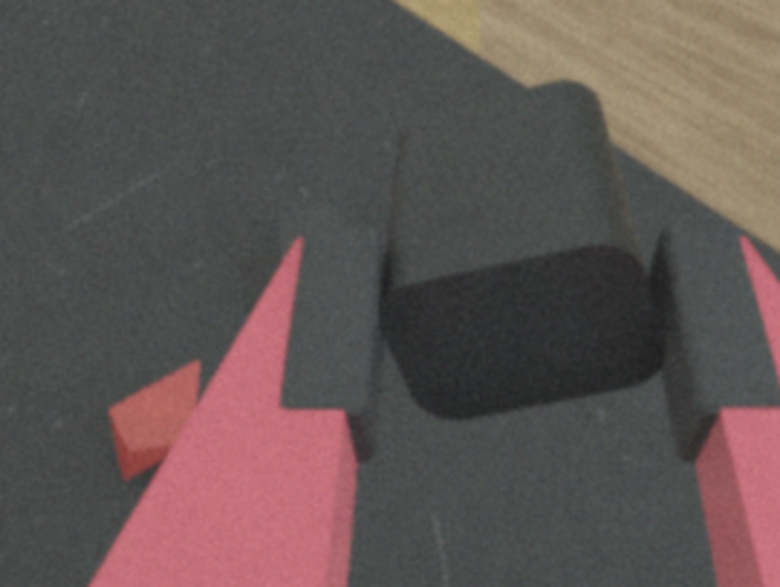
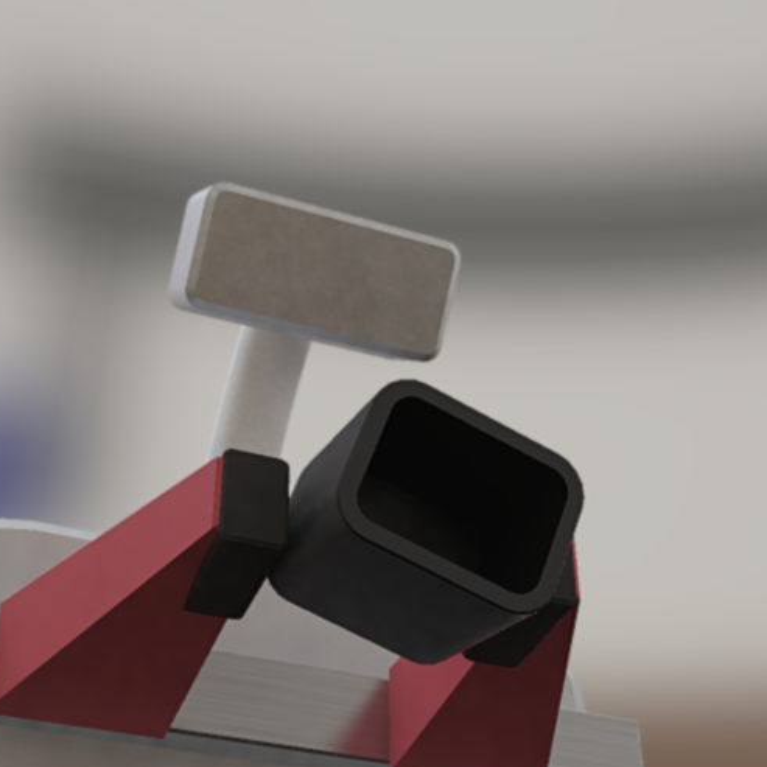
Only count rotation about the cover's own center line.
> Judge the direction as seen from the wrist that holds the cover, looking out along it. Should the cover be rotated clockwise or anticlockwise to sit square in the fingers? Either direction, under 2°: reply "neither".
Clockwise
